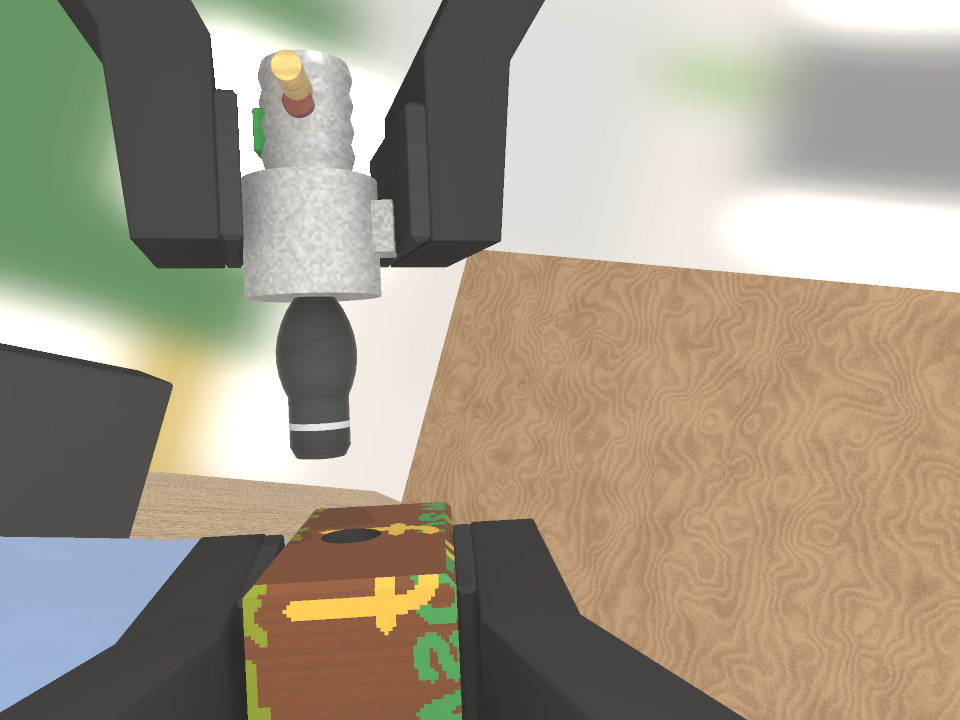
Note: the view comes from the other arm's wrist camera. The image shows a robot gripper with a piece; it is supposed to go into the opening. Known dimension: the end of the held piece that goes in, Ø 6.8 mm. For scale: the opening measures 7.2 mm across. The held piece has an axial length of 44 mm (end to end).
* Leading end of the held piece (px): (321, 455)
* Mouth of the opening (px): (351, 535)
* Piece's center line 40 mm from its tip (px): (306, 105)
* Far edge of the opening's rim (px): (350, 528)
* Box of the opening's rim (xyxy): [321, 528, 381, 543]
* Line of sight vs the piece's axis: 82°
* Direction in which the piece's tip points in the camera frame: [0.04, 1.00, 0.02]
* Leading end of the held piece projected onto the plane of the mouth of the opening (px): (325, 547)

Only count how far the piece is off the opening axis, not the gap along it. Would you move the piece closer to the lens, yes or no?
No

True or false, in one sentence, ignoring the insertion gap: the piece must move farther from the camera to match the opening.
True, it must move farther from the camera.
